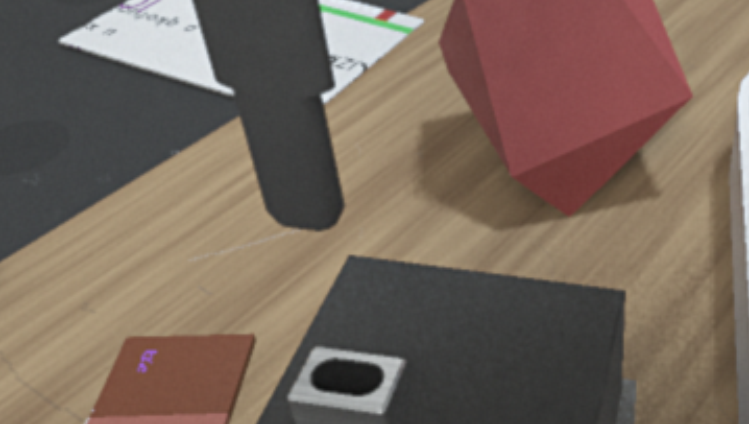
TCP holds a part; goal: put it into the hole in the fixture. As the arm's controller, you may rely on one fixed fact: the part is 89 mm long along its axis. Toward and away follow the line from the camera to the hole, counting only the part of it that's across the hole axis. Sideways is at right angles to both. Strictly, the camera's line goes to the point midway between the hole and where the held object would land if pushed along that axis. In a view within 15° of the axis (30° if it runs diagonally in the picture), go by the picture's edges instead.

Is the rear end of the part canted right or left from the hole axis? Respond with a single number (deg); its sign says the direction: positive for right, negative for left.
0
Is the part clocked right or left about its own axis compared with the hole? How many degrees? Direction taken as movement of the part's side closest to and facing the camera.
0°
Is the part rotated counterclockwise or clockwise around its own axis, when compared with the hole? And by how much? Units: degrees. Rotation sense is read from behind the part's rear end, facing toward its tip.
0°
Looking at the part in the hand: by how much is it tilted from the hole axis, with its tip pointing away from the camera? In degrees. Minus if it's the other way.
0
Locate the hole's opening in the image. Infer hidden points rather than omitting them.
(347, 376)
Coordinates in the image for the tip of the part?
(308, 218)
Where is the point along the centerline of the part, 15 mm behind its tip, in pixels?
(278, 97)
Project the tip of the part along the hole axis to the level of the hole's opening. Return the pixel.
(347, 376)
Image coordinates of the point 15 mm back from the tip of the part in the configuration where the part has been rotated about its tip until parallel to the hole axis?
(278, 97)
